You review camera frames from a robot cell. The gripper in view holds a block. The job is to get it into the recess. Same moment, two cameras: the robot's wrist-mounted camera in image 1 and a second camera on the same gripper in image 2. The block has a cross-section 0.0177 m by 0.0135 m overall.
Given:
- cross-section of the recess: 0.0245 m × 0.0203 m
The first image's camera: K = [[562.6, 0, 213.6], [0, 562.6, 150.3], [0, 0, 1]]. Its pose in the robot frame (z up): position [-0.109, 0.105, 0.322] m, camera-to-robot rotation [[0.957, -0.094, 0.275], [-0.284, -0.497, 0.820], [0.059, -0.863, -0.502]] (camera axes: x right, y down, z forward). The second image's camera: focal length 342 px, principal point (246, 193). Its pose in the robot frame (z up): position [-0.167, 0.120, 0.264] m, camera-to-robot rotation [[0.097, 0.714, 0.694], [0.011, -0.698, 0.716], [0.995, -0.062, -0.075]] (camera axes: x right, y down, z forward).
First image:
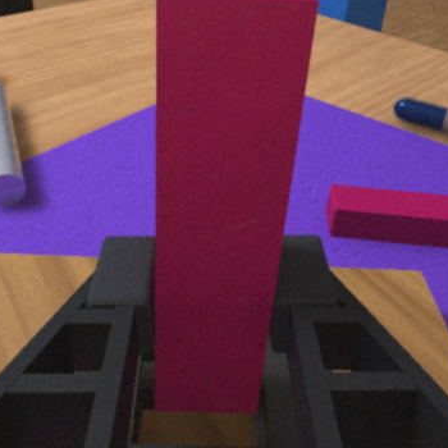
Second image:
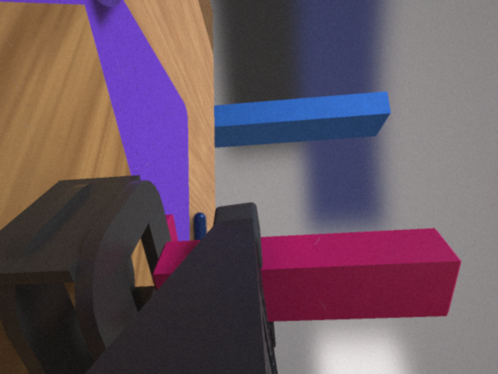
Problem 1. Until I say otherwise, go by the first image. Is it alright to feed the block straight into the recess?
Yes. It's lined up and straight, so guide it straight in.

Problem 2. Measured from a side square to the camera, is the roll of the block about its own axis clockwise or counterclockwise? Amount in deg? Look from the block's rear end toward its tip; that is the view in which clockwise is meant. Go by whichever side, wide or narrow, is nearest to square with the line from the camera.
counterclockwise, 3°

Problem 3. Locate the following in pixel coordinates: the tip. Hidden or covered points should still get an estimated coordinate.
(205, 382)

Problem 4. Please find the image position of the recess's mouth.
(201, 394)

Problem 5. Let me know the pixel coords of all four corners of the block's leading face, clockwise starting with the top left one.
(164, 354), (247, 357), (250, 412), (159, 409)

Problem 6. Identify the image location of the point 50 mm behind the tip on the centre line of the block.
(223, 149)

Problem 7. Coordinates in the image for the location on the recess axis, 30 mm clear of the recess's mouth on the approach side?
(210, 276)

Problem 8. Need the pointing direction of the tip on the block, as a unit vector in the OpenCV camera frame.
[-0.06, 0.86, 0.51]

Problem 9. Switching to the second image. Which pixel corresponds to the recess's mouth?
(148, 279)

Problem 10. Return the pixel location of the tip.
(164, 282)

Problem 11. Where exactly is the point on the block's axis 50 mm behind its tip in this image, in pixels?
(348, 275)

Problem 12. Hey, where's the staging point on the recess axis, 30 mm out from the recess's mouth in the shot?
(255, 275)

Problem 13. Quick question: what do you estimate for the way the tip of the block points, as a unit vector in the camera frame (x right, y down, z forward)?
[-0.99, 0.06, 0.08]

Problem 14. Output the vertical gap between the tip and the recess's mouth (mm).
4.7 mm

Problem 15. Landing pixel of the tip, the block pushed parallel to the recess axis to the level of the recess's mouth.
(147, 283)

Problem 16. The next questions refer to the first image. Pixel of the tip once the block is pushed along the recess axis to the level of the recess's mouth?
(204, 398)
